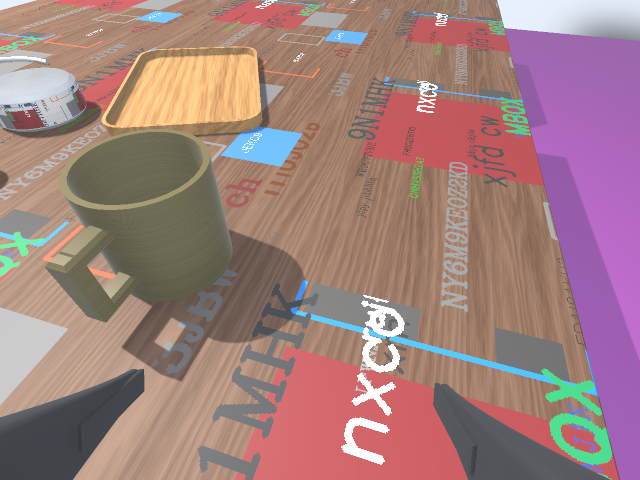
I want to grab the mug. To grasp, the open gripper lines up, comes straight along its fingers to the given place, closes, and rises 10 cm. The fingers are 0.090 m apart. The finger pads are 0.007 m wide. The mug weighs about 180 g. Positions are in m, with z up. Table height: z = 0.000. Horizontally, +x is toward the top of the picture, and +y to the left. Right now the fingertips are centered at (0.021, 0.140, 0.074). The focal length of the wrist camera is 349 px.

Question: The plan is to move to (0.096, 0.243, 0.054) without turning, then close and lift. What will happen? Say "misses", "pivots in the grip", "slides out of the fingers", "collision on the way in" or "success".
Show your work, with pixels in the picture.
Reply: Open fingertips: (5, 245) and (183, 253)
Their height above the table: 0.054 m
Way in: clear.
The fingers overlap it by 0.019 m from their tips.
Width at the pads: 0.016 m
Once gripped, the pads press on it head-on.
Weight: about 180 g
Center of mass: (157, 229)
The pads can hold that.
Answer: success

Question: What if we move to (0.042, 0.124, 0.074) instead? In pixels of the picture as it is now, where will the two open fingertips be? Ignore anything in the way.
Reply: (211, 321) and (466, 333)

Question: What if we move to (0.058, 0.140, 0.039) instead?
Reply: (198, 331) and (396, 340)

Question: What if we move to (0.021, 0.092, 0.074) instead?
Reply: (299, 380) and (589, 394)

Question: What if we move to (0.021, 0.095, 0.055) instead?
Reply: (291, 402) and (548, 415)
